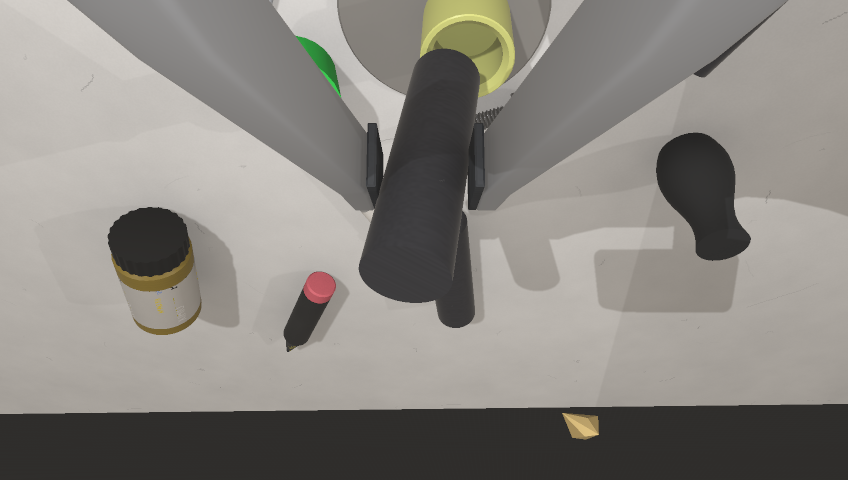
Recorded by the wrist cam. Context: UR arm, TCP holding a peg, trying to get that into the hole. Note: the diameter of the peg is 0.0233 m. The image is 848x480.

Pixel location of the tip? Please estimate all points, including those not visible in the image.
(446, 79)
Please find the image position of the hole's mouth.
(467, 60)
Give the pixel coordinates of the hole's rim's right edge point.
(503, 59)
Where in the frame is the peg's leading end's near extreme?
(445, 48)
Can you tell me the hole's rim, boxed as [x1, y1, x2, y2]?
[431, 26, 503, 90]
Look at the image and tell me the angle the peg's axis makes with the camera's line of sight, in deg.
34°
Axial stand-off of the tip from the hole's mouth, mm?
3.1 mm
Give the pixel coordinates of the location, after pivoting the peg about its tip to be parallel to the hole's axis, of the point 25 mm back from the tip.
(444, 125)
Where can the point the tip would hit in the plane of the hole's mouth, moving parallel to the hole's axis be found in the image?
(446, 74)
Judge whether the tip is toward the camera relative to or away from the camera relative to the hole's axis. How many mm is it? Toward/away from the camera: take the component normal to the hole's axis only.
away, 5.4 mm
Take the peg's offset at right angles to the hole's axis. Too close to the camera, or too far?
Too far.
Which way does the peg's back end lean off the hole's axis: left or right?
left
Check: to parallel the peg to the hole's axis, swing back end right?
yes
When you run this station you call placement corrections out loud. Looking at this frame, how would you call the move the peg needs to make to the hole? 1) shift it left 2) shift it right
2
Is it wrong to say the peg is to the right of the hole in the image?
Yes
